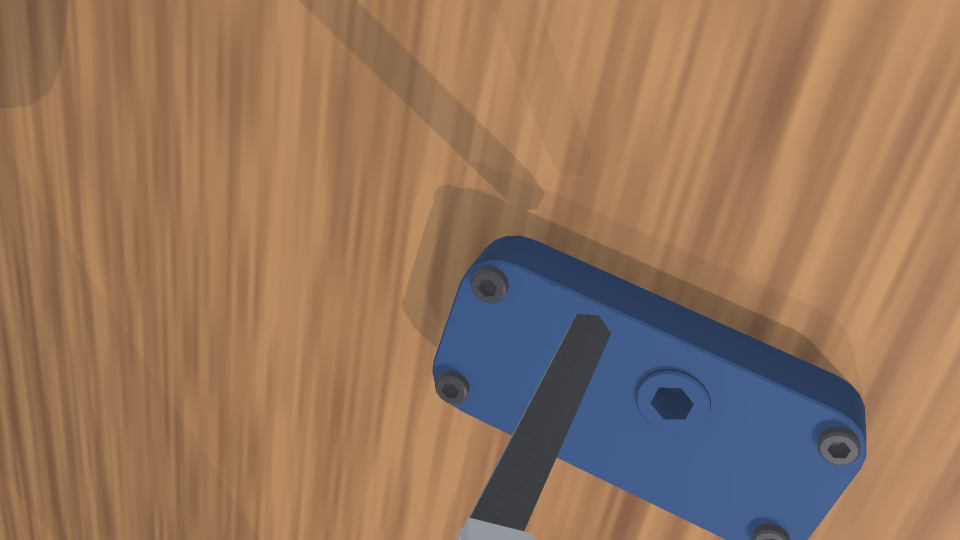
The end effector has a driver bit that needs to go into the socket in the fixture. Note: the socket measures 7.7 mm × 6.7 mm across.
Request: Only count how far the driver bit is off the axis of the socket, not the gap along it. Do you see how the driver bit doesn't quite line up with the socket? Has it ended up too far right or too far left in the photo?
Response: It's ended up too far left.
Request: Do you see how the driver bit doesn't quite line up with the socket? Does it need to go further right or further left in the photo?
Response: It needs to go further right.
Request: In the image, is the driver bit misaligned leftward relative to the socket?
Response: Yes
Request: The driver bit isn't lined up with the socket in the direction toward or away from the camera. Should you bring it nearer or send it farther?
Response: Farther
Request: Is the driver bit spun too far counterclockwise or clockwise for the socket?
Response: Clockwise
